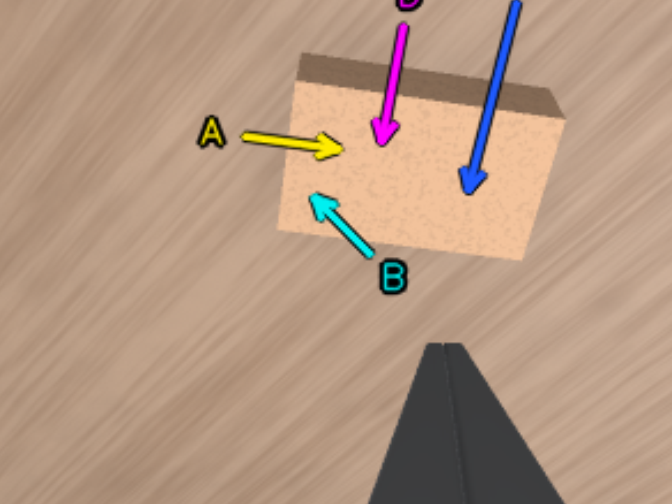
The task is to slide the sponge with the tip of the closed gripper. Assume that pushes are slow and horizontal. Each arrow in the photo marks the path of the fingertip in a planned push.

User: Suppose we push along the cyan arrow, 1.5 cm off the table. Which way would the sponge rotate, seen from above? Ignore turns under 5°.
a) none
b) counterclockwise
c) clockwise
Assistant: c
